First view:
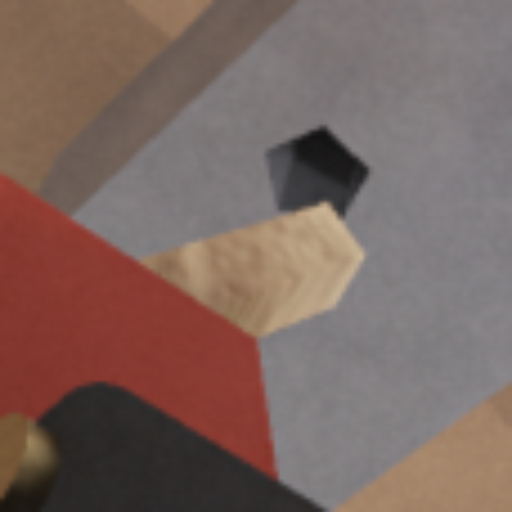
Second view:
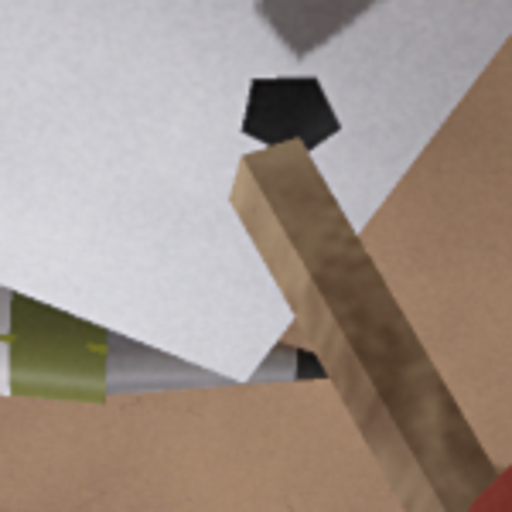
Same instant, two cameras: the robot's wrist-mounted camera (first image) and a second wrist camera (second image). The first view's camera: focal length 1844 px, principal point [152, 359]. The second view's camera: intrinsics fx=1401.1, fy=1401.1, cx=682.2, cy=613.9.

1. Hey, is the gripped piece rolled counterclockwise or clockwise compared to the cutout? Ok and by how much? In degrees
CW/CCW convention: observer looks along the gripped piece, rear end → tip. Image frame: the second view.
0 degrees
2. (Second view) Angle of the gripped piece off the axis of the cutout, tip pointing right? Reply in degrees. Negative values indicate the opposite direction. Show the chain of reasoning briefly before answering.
Tip at [273, 174]
30 mm back along its center line: [429, 444]
If it were straight, that would be at [285, 412]
The difference has a component of 146.0 px right
At about 12.83 px/mm, that's 146.0 / 12.83 = 11.4 mm
Its rear end leans asin(11.4 / 30) = 22° that way, so its tip points left
Answer: -22
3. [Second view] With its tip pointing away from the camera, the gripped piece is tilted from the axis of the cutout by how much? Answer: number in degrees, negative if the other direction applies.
-15
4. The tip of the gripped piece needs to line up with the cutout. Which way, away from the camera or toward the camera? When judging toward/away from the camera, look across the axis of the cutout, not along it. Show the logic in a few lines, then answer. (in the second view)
The second view: tip at [273, 174], cutout at [289, 116]
The first view: tip at [315, 254], cutout at [315, 176]
Let g be the gap along the axis, d the offset away from the second view's camera, and s the offset to the right in the second view
s ≈ -1.8 mm
In the second view it looks 5.0 mm out along the axis: 0.55 g + 0.84 d + 0.01 s = 5.0
In the first view it looks 6.3 mm out along the axis: 0.47 g - 0.88 d + 0.02 s = 6.3
Solving: g = 11.1 mm, d = -1.3 mm
Answer: Away
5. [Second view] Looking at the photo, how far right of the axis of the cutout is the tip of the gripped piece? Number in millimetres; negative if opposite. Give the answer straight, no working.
-1.8
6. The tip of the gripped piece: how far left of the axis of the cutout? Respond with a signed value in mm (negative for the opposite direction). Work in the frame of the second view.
1.8
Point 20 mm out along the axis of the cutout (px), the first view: [282, 292]
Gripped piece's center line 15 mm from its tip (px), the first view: [230, 284]
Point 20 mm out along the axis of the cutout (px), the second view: [298, 250]
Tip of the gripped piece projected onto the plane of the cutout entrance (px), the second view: [269, 103]
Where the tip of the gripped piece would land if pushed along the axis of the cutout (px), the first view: [331, 193]
